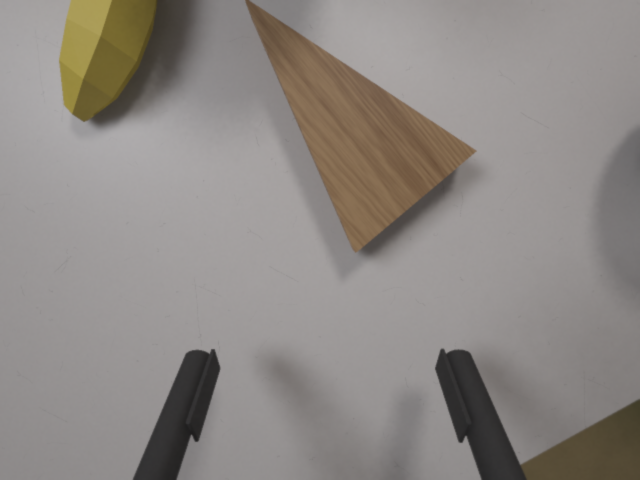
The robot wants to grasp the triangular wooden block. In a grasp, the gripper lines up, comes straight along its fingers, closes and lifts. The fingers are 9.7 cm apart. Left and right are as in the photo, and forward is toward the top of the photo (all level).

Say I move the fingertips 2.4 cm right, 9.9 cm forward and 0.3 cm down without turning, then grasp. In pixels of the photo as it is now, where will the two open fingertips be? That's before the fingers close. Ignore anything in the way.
(270, 133) and (496, 130)

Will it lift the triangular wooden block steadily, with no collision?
No.
